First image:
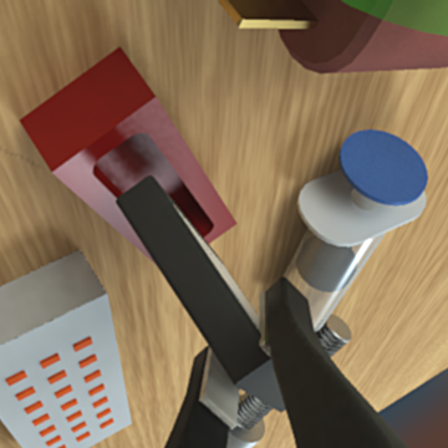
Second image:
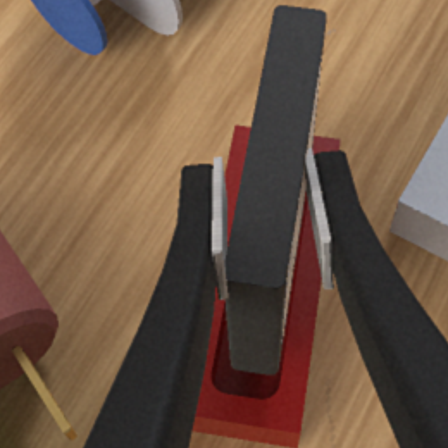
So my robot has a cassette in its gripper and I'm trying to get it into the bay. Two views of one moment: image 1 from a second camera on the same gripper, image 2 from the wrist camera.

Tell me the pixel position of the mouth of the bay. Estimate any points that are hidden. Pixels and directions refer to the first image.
[162, 203]
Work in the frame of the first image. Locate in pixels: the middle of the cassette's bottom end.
[173, 232]
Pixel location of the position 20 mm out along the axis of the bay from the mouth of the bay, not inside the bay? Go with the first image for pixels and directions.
[211, 275]
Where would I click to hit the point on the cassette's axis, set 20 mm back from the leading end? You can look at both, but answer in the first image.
[223, 306]
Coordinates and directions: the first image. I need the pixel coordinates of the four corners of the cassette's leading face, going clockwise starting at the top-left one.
[113, 200], [150, 173], [217, 255], [189, 275]
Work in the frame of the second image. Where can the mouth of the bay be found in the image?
[264, 265]
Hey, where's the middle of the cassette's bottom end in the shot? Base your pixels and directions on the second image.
[273, 249]
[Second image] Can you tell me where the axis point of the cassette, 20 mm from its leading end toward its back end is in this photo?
[276, 199]
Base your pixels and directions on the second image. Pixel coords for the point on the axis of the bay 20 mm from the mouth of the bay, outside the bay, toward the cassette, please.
[265, 219]
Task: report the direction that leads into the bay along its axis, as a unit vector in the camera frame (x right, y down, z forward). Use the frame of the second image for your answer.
[0.01, 0.47, 0.88]
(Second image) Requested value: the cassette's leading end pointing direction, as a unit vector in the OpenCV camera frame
[0.01, 0.47, 0.88]
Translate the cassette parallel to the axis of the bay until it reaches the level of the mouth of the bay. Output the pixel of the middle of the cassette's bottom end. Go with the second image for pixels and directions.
[273, 263]
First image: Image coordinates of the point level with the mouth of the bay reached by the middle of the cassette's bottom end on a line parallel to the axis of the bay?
[157, 208]
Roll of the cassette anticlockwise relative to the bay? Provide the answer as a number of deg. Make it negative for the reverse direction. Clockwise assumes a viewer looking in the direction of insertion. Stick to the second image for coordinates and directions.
0
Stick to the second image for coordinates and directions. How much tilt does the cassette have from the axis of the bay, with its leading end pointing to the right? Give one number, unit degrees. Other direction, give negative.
0
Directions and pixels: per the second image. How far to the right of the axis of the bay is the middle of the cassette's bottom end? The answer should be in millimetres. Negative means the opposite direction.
1.6
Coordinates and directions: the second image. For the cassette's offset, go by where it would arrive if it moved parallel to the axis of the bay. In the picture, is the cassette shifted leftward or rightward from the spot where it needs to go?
It's shifted rightward.
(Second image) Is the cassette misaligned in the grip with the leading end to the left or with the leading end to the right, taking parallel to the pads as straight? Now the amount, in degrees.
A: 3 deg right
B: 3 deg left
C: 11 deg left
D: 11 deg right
B
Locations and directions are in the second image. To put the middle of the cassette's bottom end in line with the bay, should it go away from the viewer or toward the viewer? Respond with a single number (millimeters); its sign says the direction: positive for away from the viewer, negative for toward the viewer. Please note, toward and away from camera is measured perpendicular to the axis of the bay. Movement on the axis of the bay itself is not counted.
-0.4
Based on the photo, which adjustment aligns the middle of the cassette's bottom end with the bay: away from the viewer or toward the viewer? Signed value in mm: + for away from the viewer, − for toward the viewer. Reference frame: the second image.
-0.4
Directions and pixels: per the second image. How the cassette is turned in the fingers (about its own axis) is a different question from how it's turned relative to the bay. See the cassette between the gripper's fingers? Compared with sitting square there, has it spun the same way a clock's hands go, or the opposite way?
It has spun the same way as a clock's hands, by 14°.
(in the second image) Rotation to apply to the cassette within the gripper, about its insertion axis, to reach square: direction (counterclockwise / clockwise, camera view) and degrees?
counterclockwise, 14°
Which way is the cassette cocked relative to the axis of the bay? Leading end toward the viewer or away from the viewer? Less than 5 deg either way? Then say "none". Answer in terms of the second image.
none
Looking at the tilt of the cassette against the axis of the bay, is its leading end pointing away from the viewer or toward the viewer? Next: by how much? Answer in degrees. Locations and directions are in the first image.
0 deg
